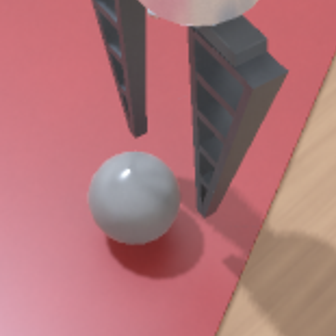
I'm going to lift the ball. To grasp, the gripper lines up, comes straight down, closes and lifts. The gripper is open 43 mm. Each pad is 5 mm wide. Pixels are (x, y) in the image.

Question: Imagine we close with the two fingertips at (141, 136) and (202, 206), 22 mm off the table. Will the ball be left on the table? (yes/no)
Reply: yes
